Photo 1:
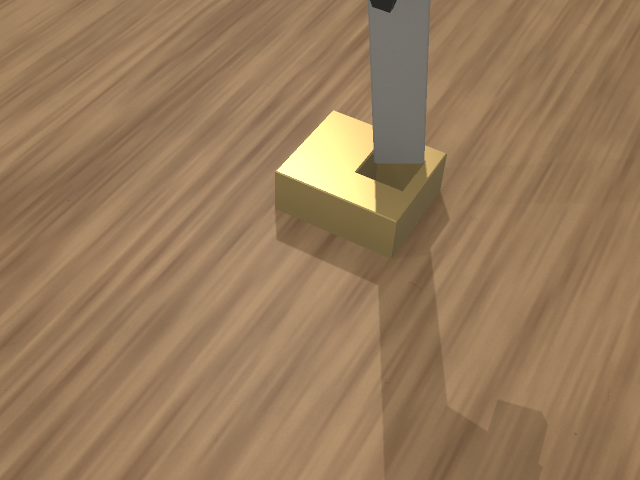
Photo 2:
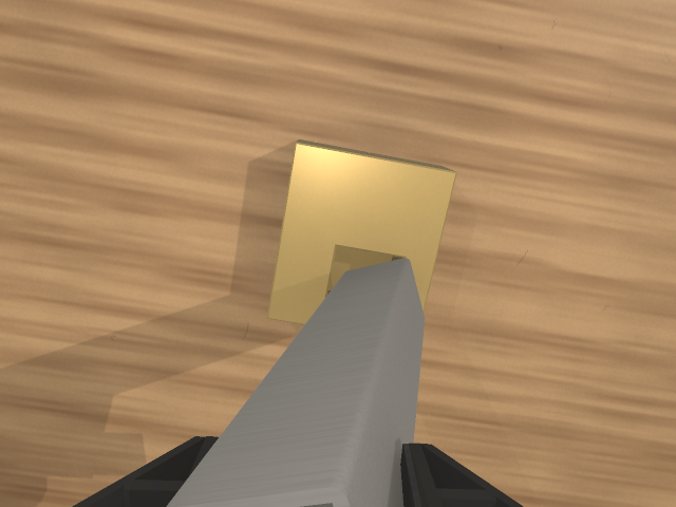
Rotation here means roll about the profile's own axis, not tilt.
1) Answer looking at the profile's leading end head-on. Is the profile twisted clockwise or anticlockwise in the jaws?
clockwise
